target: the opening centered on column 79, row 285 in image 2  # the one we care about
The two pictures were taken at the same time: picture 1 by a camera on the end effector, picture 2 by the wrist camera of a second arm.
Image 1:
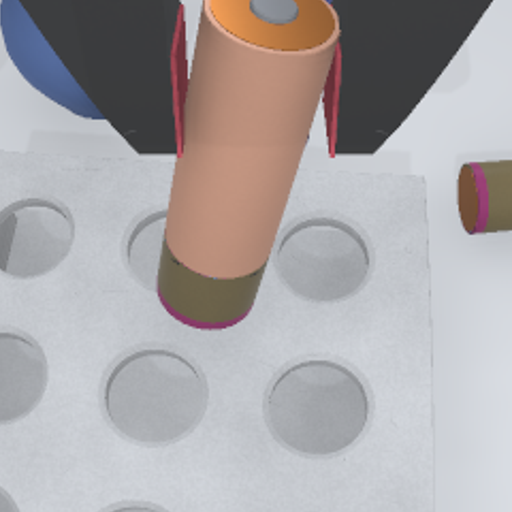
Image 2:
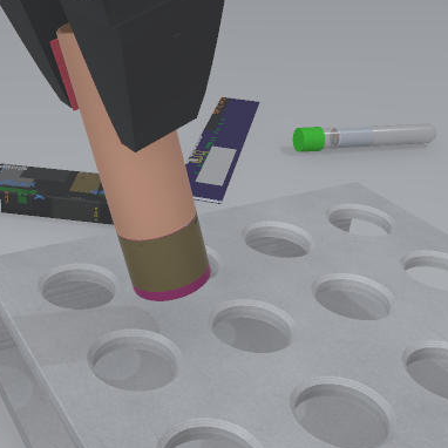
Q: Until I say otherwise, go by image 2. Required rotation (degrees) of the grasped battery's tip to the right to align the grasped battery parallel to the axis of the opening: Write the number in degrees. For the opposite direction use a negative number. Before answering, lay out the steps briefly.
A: Tip at x=172, y=279
30 mm back along its center line: x=144, y=177
If it were straight, that would be at x=181, y=176
The difference has a component of 36.3 px to the left
At about 4.08 px/mm, that's 36.3 / 4.08 = 8.9 mm
Its upper end leans asin(8.9 / 30) = 17° that way, so its tip points to the right
=> -17
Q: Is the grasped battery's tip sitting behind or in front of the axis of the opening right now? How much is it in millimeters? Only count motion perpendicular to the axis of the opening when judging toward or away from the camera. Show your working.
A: Image 2: tip at x=172, y=279, opening at x=79, y=285
Image 1: tip at x=205, y=289, opening at x=324, y=255
Let g be the gap along the axis, d the offset away from image 2's camera, and s the offset to the right in image 2
s ≈ 25.6 mm
In image 2 it looks 1.8 mm out along the axis: 0.83 g + 0.55 d - 0.04 s = 1.8
In image 1 it looks -22.9 mm across the axis (right is positive): 0.94 d - 0.34 s = -22.9
Solving: g = 13.4 mm, d = -15.1 mm
=> in front, 15.1 mm
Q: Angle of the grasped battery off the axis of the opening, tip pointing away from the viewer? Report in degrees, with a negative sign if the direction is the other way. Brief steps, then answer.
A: If it were straight, the grasped battery would be seen about 57° from end-on
It's seen about 59° from end-on
Its upper end leans 59 - 57 = 2° away from the viewer, so its tip points toward the viewer
=> -2
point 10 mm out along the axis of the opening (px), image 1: x=327, y=237
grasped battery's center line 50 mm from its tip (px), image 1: x=248, y=111
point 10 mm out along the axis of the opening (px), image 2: x=79, y=255
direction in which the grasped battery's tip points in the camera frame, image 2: [0.26, 0.87, 0.41]
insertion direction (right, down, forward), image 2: [-0.04, 0.88, 0.47]
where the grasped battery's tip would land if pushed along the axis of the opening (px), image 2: x=168, y=320
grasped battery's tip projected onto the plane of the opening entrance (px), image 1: x=209, y=311
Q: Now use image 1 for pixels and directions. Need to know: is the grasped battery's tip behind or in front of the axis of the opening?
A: in front
